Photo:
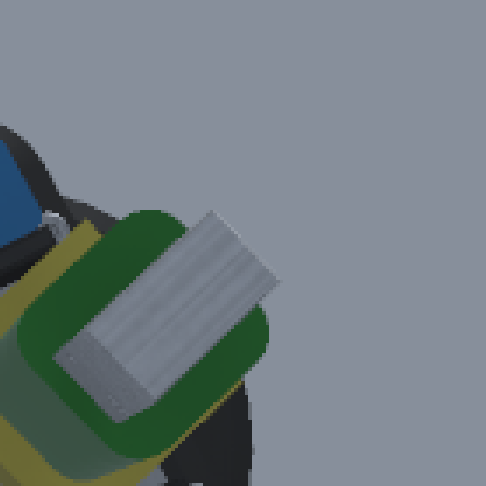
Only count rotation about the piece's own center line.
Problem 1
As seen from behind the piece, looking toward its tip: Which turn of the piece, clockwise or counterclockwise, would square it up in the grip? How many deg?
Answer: Counterclockwise, 15°
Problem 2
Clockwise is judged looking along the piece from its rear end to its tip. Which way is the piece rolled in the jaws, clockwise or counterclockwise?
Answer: Clockwise
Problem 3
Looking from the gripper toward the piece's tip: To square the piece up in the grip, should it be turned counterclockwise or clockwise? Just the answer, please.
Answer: Counterclockwise
